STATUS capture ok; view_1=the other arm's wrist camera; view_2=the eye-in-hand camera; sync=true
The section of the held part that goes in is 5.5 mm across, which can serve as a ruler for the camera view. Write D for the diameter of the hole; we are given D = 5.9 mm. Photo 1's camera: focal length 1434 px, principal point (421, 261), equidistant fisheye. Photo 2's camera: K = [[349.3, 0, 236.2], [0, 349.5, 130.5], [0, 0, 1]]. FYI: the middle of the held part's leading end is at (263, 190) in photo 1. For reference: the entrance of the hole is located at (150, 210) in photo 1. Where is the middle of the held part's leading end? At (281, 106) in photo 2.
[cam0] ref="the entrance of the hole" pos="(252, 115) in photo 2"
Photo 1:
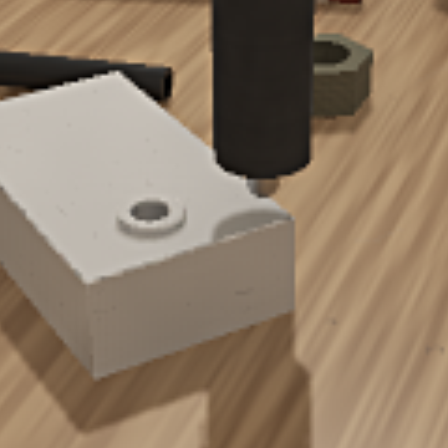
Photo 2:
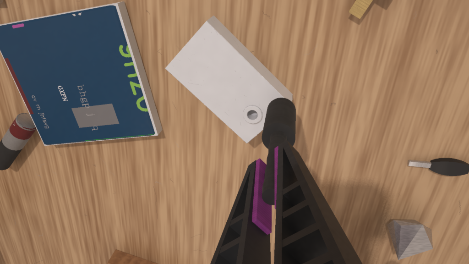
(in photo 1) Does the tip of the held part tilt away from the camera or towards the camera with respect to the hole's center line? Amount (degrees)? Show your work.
Tip at (263, 190)
20 mm back along its center line: (262, 74)
If it were straight, that would be at (262, 74)
The difference has a component of 0.0 px away from the camera
At about 2.84 px/mm, that's 0.0 / 2.84 = 0.0 mm
Its tail end leans asin(0.0 / 20) = 0° that way
Answer: 0 degrees
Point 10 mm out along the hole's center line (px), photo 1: (147, 153)
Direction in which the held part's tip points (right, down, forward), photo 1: [-0.05, 0.84, 0.53]
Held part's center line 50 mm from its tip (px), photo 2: (276, 153)
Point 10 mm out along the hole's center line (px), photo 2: (250, 122)
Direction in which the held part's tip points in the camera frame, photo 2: [0.16, -0.45, 0.88]
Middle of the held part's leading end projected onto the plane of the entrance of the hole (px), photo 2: (282, 105)
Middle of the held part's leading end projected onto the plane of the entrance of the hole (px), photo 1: (263, 201)
